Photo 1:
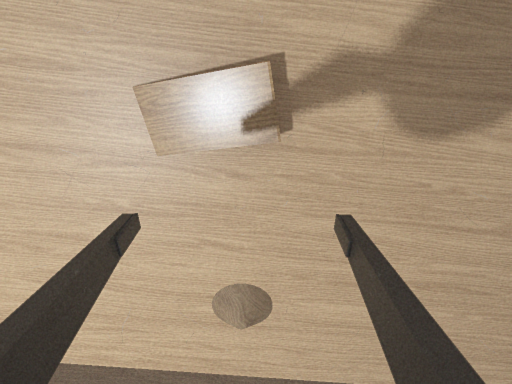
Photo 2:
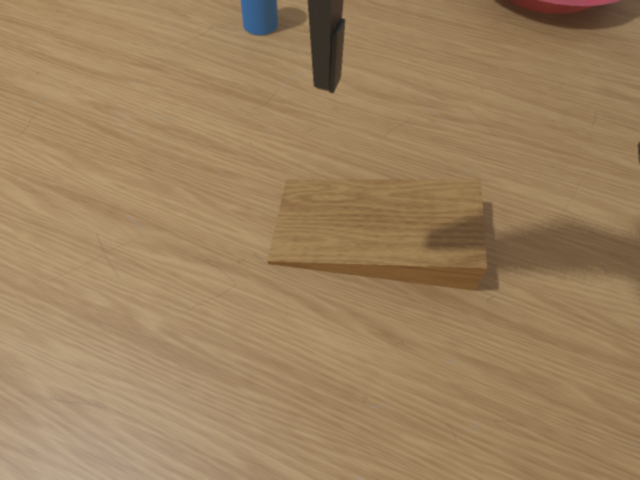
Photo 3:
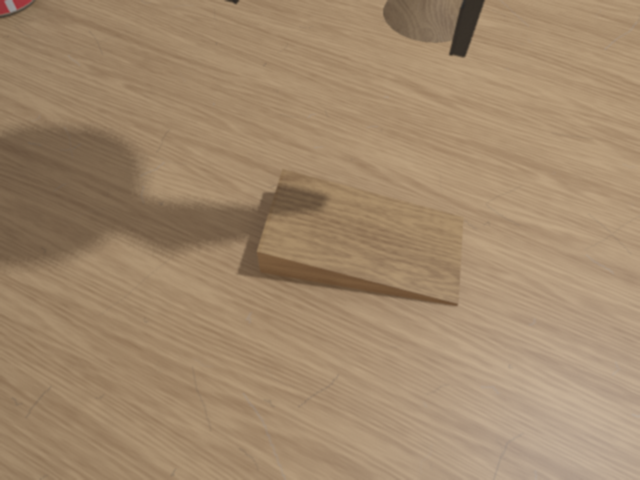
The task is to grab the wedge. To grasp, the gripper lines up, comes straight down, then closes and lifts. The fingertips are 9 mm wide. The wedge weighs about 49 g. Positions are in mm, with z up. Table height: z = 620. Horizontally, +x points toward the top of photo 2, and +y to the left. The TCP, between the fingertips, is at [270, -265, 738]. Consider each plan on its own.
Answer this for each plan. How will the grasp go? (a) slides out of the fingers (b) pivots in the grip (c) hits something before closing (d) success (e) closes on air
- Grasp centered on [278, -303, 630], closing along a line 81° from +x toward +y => c
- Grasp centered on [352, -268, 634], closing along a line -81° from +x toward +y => e
